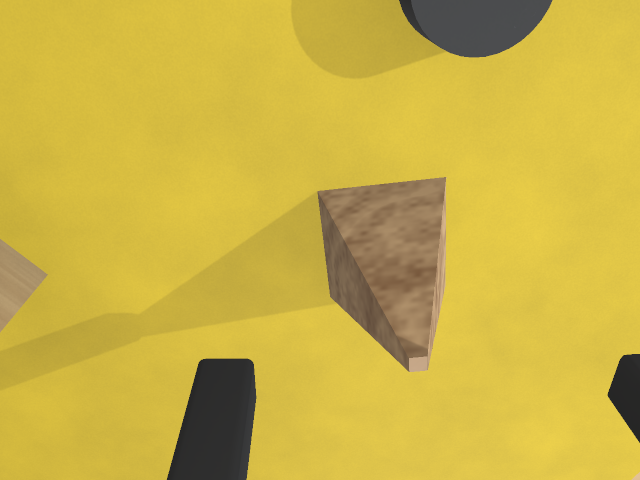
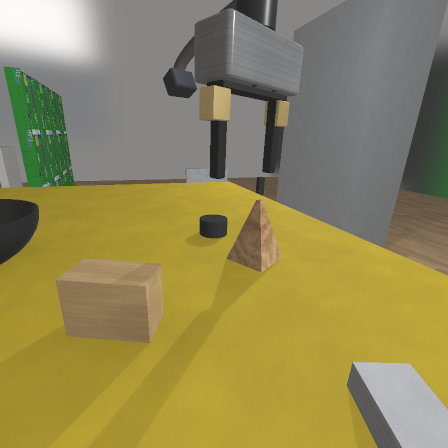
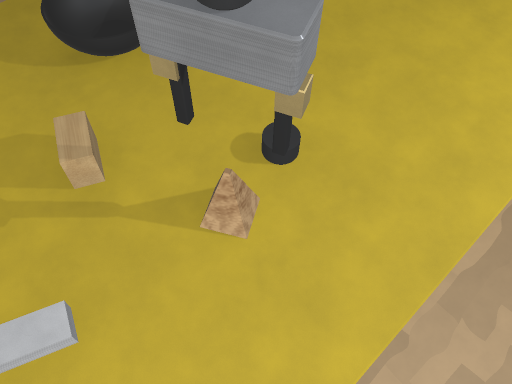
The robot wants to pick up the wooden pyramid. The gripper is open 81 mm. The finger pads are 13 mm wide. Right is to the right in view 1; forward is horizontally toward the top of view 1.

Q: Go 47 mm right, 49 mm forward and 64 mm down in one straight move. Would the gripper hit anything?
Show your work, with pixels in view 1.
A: Path of the gripper's tip: [433, 374] to [564, 92]
Height above the table: 104 mm to 40 mm
Nothing is in the way.
Answer: No.
